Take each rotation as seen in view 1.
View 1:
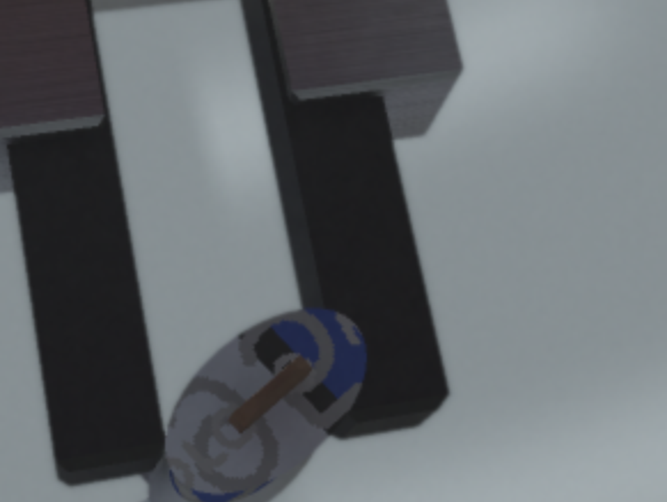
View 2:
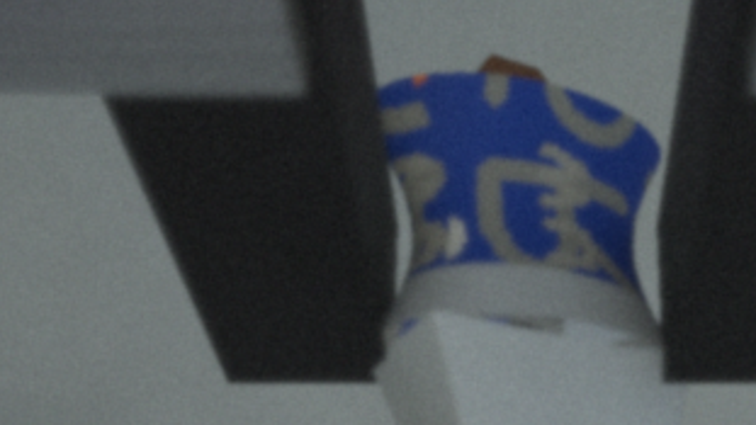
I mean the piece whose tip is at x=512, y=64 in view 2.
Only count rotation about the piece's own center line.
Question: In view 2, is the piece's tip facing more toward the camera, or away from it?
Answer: away

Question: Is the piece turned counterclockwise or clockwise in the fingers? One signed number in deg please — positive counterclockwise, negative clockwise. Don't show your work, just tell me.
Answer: 32
